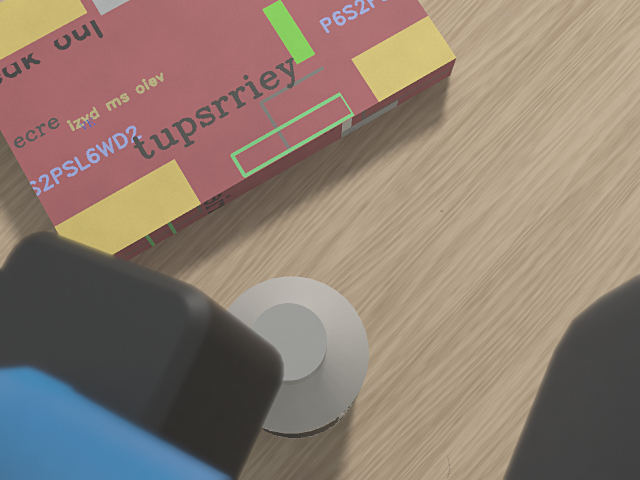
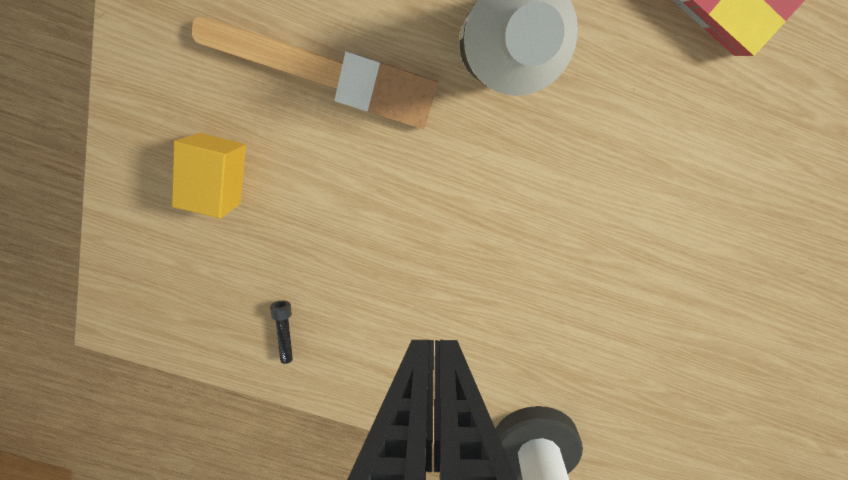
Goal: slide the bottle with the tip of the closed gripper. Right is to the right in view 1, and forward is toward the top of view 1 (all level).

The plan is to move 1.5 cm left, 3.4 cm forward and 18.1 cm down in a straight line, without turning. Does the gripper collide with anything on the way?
No
